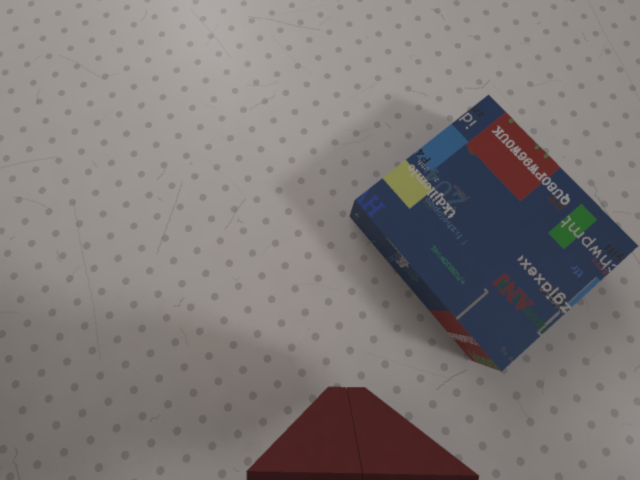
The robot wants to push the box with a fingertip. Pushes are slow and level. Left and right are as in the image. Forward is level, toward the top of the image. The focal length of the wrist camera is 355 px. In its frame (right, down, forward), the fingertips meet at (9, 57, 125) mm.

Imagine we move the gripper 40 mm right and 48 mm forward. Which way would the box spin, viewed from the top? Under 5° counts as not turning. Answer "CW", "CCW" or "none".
none

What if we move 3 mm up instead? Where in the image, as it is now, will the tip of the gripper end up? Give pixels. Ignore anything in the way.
(346, 405)

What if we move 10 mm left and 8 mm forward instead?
(316, 378)

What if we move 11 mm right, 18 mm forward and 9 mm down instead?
(372, 346)
